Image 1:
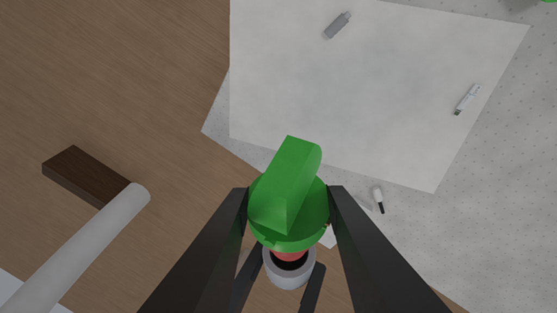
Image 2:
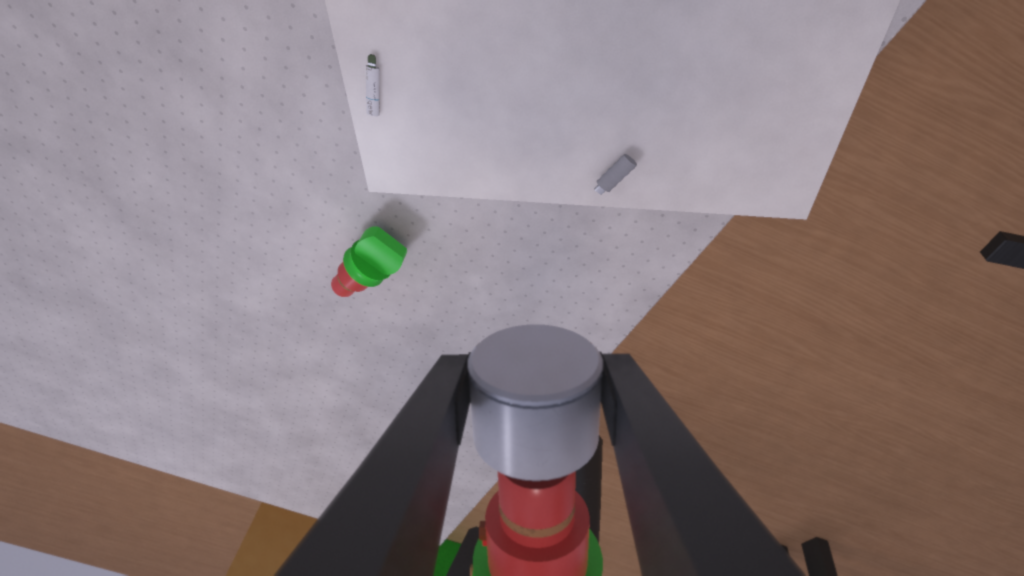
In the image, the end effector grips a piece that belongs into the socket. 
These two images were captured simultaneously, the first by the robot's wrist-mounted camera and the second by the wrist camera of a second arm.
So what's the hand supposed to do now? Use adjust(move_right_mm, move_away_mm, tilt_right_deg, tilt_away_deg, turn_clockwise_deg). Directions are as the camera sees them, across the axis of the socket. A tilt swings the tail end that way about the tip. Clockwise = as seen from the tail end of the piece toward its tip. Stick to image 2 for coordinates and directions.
adjust(-0.1, -0.3, 0, 0, 0)
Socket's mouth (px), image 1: (289, 251)
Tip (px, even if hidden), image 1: (288, 244)
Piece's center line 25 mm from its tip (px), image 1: (288, 226)
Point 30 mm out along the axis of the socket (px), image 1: (288, 230)
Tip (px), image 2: (536, 461)
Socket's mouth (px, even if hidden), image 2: (535, 434)
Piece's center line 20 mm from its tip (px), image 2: (537, 512)
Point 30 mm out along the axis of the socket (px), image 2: (536, 511)
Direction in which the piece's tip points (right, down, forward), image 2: [-0.03, -0.90, -0.44]
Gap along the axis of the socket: 10 mm
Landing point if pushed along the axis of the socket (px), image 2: (536, 433)
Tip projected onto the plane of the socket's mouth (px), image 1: (289, 250)
